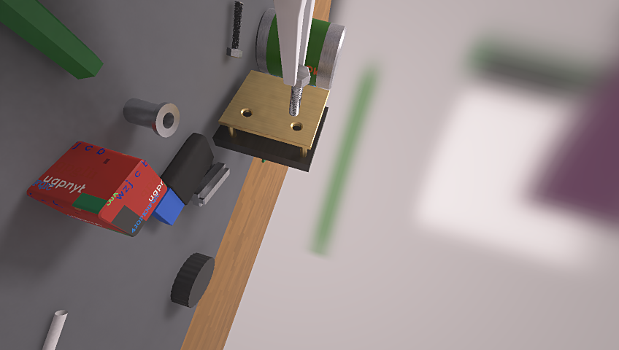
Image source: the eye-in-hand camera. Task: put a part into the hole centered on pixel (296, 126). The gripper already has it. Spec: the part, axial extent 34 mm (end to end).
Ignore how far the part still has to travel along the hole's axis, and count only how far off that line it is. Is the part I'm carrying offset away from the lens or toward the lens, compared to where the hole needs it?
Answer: It's offset toward the lens.
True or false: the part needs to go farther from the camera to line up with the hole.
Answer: True
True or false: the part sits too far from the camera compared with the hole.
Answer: False
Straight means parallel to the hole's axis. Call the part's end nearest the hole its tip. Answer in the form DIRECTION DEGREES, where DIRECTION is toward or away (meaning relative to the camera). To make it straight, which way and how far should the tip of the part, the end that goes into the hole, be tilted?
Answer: toward 11.6
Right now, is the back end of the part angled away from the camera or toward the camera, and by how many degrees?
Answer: Toward the camera, 11.6 degrees
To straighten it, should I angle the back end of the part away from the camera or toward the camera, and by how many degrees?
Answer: Away from the camera, 11.6 degrees
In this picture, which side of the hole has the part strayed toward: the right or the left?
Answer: It has strayed toward the left.
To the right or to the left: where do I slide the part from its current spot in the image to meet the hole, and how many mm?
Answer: To the right, 2.8 mm
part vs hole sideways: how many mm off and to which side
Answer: 2.8 mm, left
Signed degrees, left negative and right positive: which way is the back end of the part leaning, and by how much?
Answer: +2.5°
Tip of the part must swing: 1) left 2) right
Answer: 2
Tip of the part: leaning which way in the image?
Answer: Left
